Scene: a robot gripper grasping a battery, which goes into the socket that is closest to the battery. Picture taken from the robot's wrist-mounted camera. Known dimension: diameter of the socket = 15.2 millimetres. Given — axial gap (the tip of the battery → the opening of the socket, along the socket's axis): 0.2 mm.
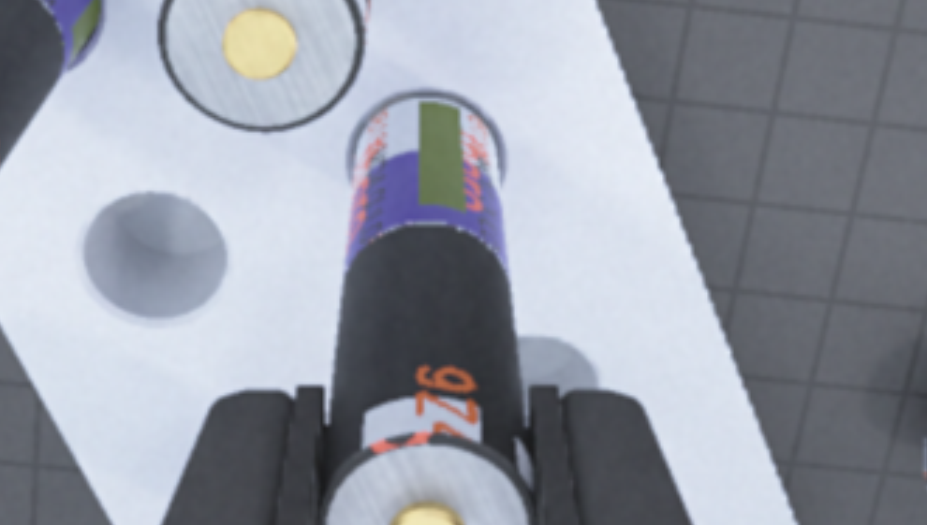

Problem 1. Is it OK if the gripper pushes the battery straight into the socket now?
Yes. It's lined up and straight, so push it straight in.
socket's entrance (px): x=426, y=161
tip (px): x=426, y=160
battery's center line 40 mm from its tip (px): x=426, y=425
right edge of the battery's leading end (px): x=496, y=160
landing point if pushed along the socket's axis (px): x=426, y=159
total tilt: 0.1 degrees
